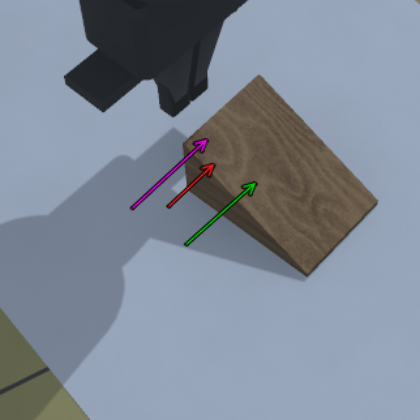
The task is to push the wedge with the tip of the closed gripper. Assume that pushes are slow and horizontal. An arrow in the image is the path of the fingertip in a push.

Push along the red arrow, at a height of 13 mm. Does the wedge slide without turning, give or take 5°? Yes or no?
No
